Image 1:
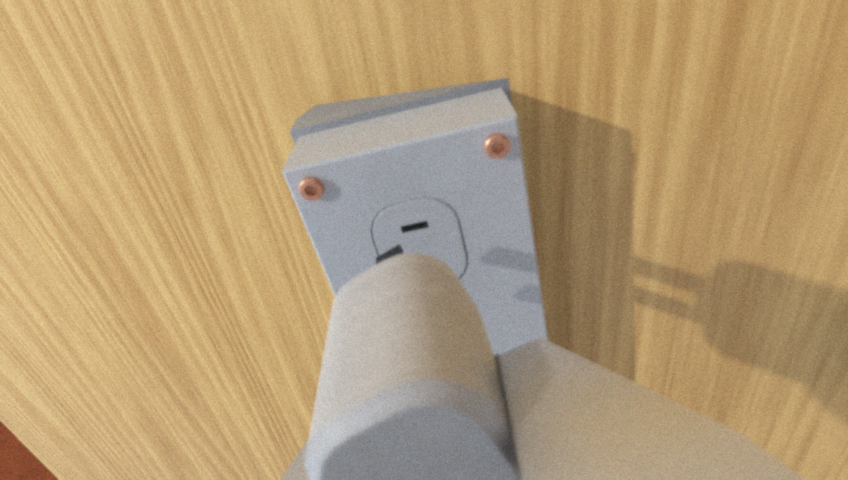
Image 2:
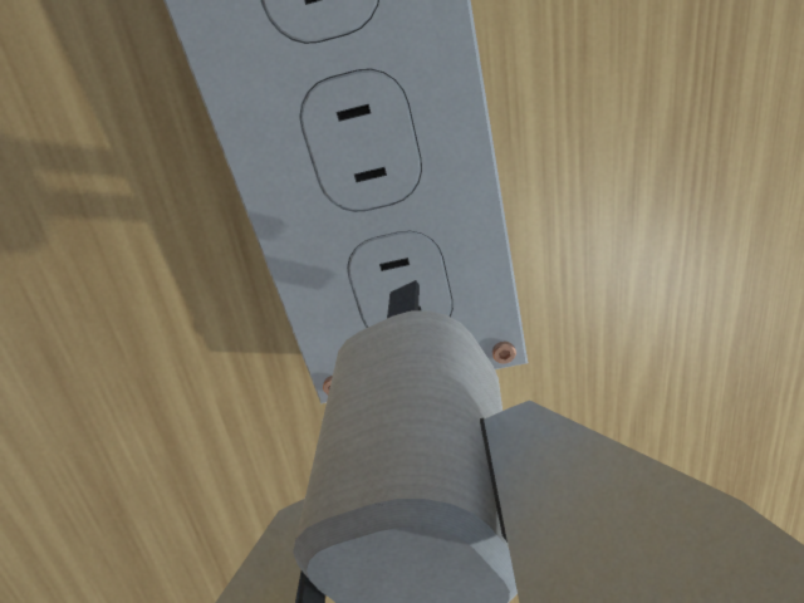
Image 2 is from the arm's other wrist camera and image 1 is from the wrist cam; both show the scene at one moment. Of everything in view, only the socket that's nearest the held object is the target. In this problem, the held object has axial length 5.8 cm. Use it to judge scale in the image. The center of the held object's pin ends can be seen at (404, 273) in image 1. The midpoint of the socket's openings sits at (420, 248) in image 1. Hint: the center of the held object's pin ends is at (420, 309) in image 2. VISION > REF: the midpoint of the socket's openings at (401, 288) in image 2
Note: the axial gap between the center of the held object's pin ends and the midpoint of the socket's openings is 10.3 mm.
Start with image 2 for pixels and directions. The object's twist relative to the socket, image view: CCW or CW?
CCW
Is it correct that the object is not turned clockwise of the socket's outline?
Yes
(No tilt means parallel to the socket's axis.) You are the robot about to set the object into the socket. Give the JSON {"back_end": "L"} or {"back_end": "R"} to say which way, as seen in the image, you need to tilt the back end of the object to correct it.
{"back_end": "R"}
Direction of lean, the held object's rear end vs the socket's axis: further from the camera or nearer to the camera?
Further
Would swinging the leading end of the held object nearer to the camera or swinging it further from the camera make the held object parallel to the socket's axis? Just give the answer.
Further
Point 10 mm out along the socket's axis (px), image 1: (421, 271)
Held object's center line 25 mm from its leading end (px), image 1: (409, 335)
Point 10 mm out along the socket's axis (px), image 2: (401, 309)
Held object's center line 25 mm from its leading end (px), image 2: (416, 393)
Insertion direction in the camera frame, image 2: [0.00, -0.46, 0.89]
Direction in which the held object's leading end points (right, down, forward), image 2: [0.05, -0.58, 0.82]
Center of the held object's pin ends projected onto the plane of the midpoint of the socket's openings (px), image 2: (418, 287)
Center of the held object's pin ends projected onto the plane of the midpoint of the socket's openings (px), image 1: (404, 249)
